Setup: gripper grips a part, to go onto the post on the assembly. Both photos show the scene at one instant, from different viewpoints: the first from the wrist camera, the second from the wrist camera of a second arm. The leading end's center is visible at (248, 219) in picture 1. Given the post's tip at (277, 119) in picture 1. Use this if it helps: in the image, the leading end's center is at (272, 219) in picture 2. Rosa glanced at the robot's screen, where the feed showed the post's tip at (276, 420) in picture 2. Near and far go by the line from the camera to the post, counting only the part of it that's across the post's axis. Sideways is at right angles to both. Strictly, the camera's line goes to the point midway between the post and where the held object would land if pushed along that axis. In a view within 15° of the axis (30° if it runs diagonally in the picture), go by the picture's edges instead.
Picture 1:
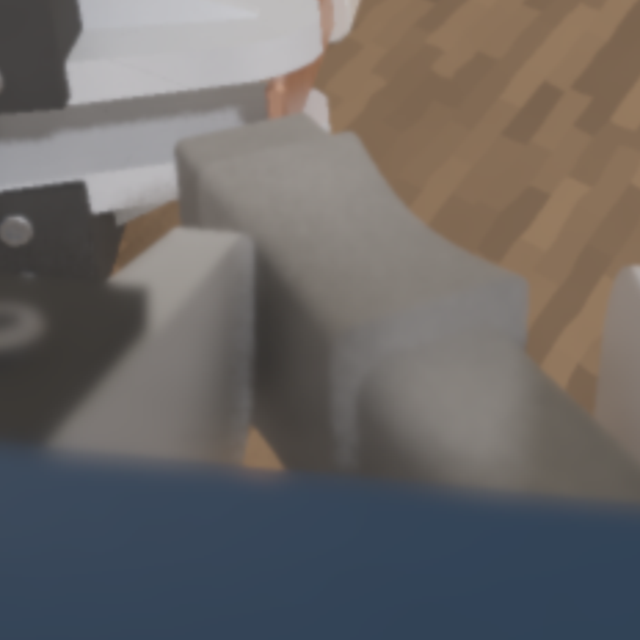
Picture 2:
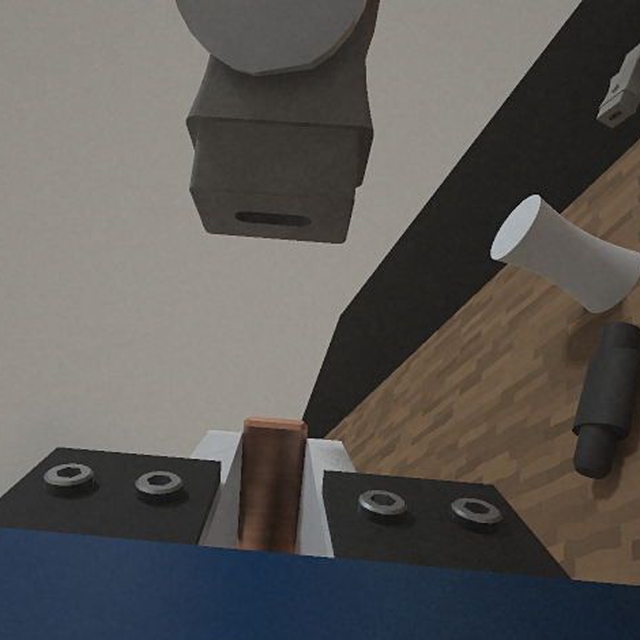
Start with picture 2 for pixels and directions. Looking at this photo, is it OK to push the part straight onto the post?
Not yet. Tilt the part's rear end 32° closer to the camera, pivoting on its leading end. Turn it 3° counterclockwise, as seen from its rear end. Move the part 0.0025 m right and 0.0025 m closer to the camera. Then guide it straight on.

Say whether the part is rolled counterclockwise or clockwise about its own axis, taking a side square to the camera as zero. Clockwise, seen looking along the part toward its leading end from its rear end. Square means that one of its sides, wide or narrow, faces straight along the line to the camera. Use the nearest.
clockwise

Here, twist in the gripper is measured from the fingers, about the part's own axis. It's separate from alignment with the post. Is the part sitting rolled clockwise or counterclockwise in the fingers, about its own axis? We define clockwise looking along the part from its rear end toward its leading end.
counterclockwise
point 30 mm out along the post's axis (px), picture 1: (222, 250)
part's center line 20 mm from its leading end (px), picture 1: (337, 328)
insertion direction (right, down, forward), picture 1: [0.08, -0.37, 0.93]
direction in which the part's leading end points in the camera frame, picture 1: [-0.47, -0.32, 0.82]
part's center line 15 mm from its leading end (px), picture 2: (284, 119)
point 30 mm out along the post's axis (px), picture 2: (292, 212)
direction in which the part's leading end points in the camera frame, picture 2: [-0.11, 0.97, -0.21]
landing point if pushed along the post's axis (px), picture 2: (259, 411)
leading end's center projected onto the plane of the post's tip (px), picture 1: (295, 100)
